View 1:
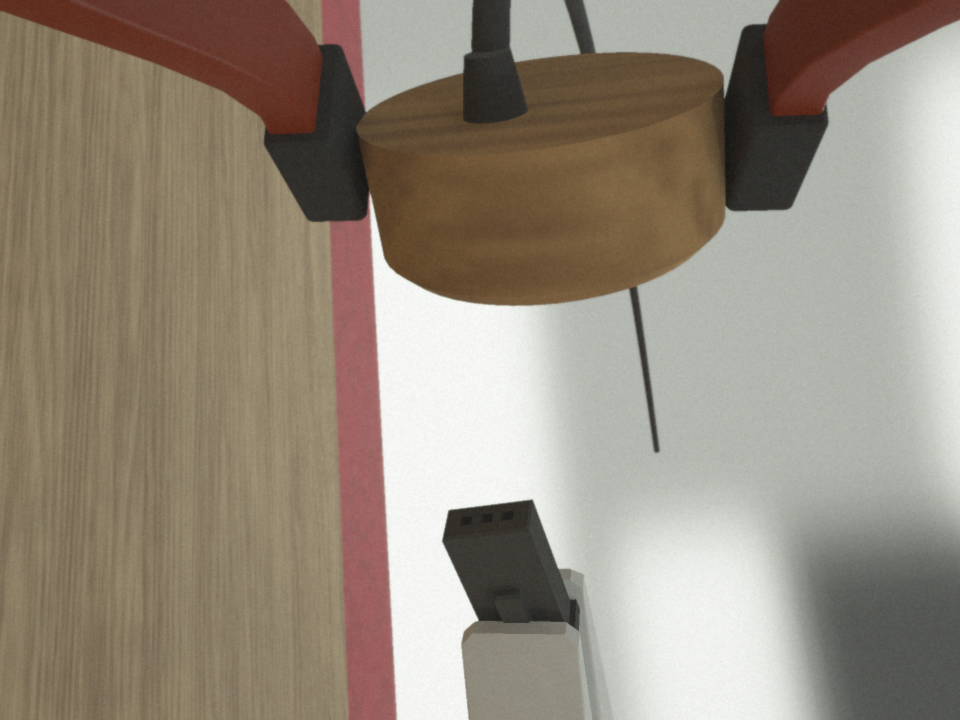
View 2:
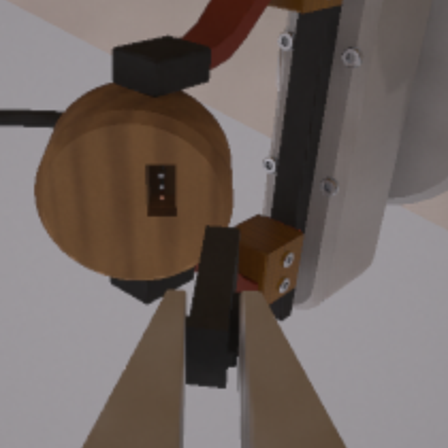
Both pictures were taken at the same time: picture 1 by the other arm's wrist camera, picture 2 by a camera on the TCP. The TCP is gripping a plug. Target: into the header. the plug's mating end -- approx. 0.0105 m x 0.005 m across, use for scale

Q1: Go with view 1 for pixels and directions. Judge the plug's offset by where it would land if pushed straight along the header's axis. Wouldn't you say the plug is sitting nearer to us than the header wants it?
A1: Yes
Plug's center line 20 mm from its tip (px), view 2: (206, 354)
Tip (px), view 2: (222, 251)
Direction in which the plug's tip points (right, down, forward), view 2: [0.16, -0.67, 0.72]
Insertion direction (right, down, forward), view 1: [-0.14, -0.86, -0.49]
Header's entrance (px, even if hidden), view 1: (515, 259)
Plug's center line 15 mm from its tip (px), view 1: (521, 601)
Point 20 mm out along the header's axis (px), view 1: (535, 411)
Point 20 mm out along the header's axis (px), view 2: (154, 252)
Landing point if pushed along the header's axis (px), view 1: (449, 307)
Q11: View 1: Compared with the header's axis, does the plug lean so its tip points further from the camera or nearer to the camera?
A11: Nearer
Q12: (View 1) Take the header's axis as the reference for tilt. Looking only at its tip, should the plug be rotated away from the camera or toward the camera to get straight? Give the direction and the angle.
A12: Away from the camera, 5°
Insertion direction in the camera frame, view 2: [0.05, -0.57, 0.82]
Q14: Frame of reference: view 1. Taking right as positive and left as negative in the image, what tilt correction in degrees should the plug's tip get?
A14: 9°
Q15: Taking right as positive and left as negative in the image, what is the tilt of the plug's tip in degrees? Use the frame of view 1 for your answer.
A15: -9°
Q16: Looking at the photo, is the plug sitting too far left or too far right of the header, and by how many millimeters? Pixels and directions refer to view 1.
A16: Too far left, 7.6 mm
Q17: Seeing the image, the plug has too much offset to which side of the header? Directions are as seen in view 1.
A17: The left
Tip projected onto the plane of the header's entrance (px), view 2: (220, 165)
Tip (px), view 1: (486, 518)
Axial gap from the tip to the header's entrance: 27.3 mm
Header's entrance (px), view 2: (161, 191)
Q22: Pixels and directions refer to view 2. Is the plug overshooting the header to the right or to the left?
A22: right
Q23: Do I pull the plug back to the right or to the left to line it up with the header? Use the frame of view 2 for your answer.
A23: left
